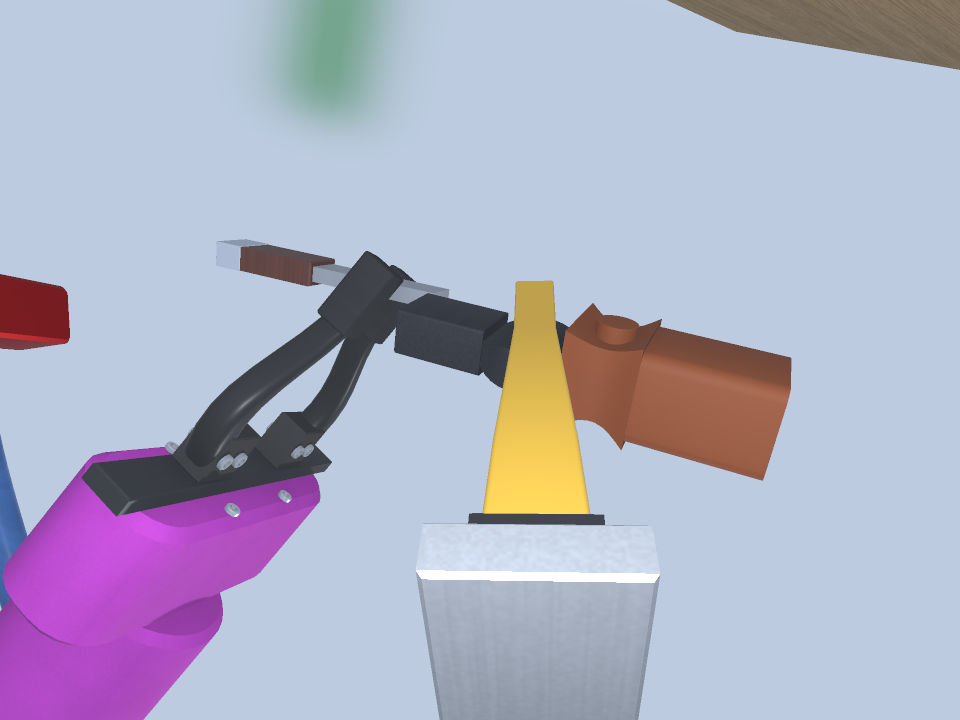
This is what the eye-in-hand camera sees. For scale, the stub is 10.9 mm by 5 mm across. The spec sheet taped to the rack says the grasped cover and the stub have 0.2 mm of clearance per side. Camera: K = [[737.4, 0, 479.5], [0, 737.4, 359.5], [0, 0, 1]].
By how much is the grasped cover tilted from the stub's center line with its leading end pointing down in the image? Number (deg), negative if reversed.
-1

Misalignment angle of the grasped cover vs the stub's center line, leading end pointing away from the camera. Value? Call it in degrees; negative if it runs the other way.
-4

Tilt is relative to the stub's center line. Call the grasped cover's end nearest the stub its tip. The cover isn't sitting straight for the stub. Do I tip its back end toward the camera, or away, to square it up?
Toward

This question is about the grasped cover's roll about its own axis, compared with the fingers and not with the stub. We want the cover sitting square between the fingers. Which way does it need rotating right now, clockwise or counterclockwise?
It needs rotating counterclockwise, by 17°.

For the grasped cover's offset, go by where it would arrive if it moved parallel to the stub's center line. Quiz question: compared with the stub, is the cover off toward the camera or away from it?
Toward it

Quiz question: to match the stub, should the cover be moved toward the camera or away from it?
Away from it

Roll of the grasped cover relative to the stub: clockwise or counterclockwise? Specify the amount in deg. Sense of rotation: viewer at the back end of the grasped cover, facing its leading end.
Counterclockwise, 6 degrees

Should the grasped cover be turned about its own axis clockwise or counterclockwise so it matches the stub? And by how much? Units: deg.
Clockwise, 6 degrees

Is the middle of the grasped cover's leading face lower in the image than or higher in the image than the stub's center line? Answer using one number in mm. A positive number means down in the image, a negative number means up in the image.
8.3

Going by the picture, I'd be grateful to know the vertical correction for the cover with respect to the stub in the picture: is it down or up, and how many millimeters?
Up, 8.3 mm

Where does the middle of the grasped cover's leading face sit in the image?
(411, 321)

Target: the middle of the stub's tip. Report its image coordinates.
(440, 299)

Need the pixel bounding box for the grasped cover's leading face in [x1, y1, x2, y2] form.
[393, 292, 428, 353]

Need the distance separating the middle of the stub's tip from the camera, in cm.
23.2 cm

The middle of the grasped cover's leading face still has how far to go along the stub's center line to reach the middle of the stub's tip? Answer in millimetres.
9.5 mm

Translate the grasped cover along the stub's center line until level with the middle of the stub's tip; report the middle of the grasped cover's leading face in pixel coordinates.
(380, 314)
